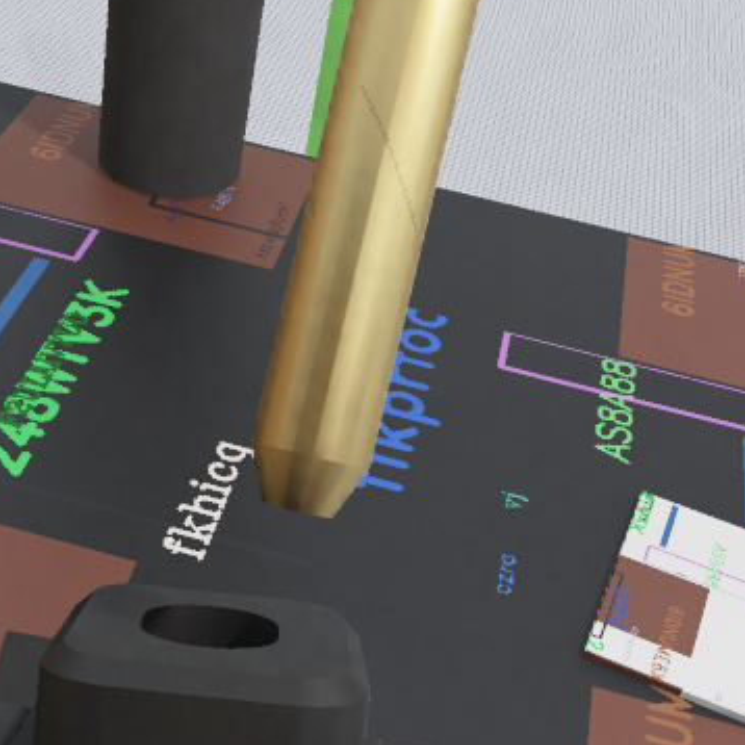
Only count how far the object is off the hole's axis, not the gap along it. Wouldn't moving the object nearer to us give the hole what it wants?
No
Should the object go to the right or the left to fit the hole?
It should go to the left.
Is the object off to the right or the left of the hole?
It's off to the right.
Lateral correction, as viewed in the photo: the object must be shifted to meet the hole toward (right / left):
Left
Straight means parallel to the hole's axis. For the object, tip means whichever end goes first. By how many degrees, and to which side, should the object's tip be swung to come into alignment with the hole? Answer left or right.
7 degrees, right
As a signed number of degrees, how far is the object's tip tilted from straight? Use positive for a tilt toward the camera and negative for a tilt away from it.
+5°
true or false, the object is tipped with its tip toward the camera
true
